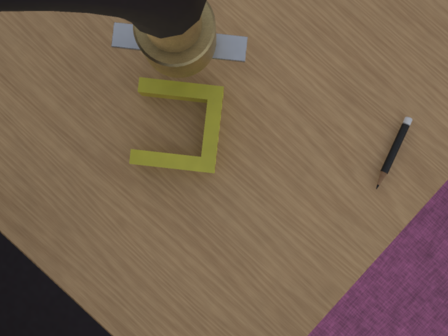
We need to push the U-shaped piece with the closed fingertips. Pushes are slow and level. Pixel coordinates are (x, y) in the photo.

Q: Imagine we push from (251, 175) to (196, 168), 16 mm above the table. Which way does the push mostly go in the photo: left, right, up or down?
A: left

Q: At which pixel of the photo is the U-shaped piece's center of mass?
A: (186, 127)

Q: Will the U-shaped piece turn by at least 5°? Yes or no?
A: Yes
